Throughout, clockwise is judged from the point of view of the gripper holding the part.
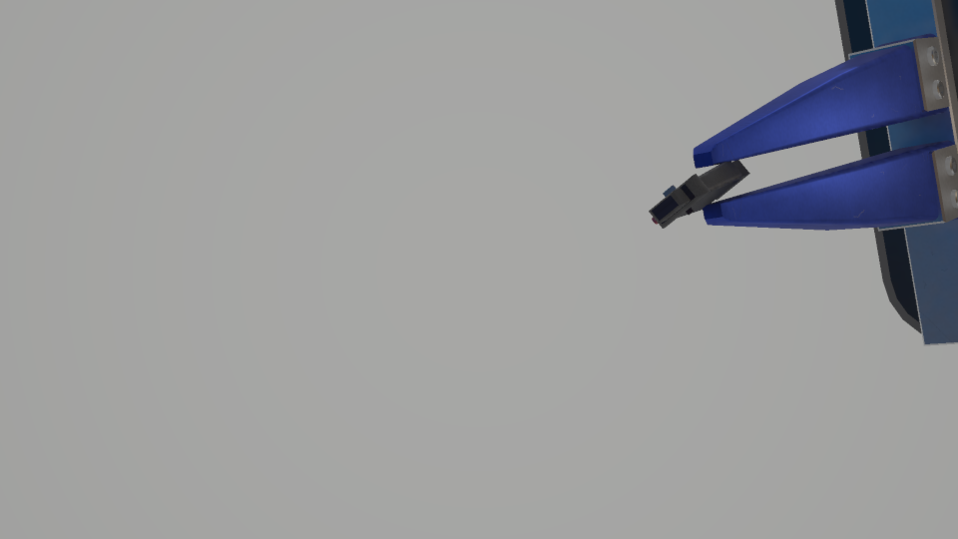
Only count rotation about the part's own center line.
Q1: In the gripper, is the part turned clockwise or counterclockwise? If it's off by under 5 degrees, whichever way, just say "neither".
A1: clockwise
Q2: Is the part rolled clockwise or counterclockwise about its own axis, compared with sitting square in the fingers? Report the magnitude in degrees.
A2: clockwise, 29 degrees
